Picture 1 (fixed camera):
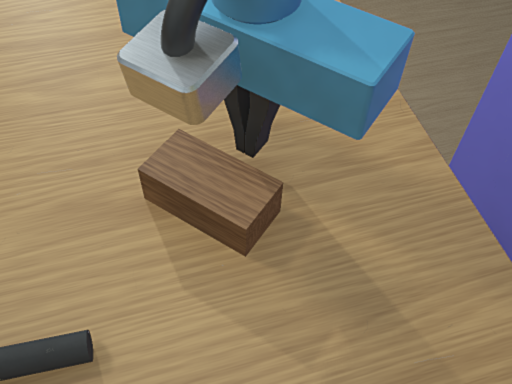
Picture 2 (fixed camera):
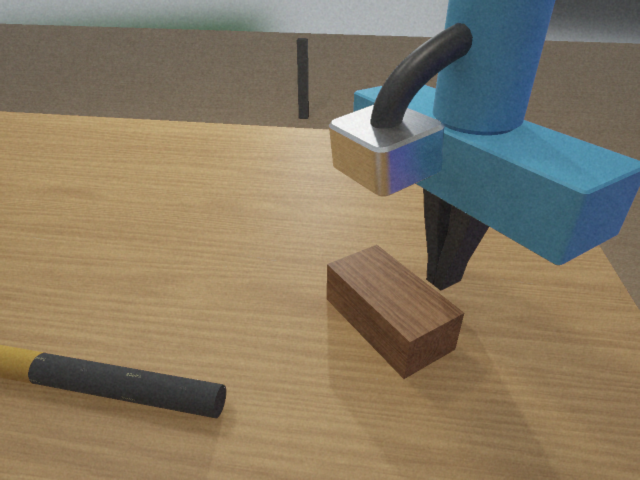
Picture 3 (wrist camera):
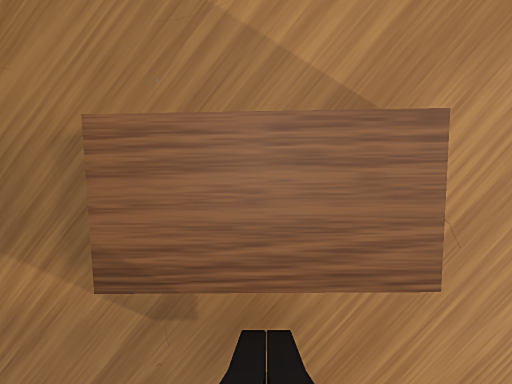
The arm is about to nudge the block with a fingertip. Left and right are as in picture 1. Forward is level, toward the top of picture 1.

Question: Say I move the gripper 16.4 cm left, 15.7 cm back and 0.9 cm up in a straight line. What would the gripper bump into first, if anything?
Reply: The block
